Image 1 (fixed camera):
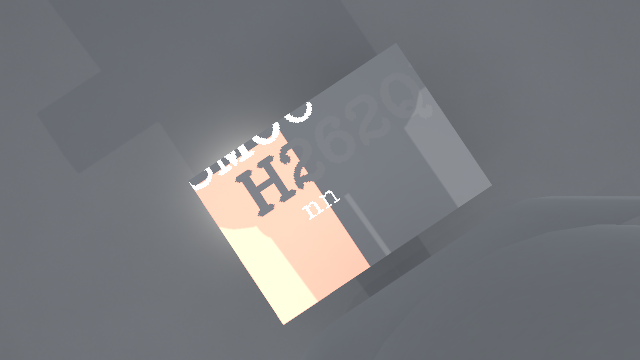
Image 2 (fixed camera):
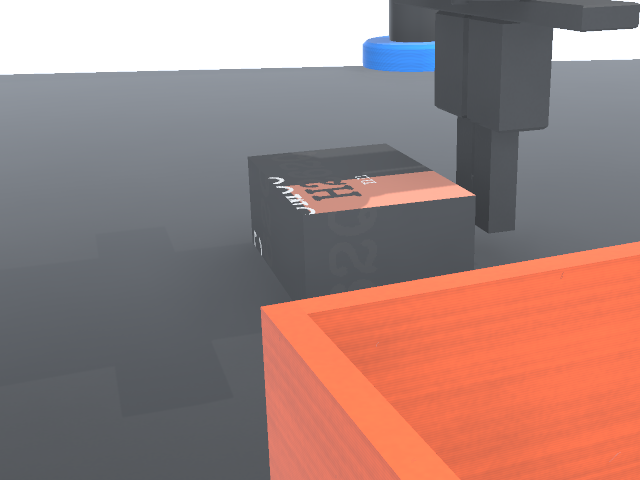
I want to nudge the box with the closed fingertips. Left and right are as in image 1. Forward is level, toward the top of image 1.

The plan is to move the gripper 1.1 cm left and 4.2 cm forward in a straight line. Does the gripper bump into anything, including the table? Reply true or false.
true
